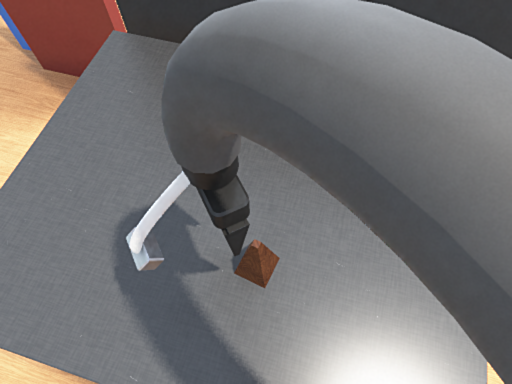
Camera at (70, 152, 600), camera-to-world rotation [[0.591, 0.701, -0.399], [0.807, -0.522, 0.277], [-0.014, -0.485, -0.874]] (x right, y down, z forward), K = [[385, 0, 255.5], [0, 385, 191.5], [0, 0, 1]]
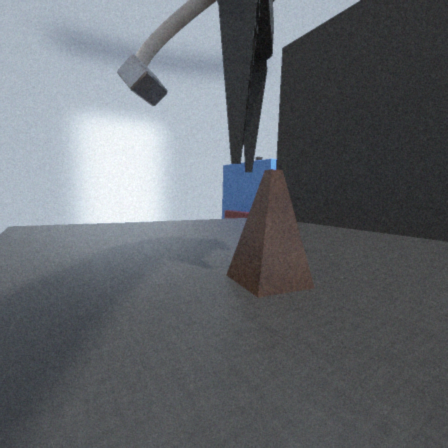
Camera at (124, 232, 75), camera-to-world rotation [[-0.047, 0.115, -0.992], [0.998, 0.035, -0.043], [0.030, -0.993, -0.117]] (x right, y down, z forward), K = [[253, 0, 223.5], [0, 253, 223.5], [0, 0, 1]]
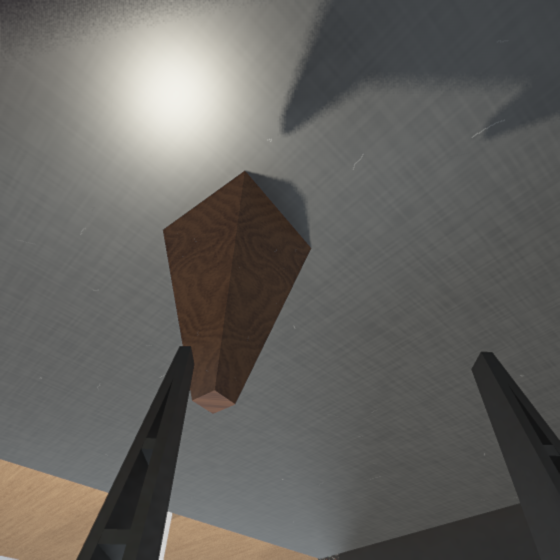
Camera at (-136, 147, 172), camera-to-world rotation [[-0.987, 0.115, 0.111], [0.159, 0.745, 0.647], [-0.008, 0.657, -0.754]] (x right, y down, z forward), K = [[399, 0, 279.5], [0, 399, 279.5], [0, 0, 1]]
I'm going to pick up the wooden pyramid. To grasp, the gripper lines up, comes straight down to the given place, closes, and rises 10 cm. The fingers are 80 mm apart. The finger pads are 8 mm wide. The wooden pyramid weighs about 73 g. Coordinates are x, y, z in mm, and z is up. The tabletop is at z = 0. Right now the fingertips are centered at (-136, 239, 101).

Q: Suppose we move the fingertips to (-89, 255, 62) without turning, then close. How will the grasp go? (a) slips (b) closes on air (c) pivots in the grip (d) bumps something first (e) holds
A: a

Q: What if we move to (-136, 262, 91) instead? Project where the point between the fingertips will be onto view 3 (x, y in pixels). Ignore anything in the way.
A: (336, 376)

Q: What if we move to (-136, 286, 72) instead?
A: (336, 372)

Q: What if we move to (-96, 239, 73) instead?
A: (210, 302)
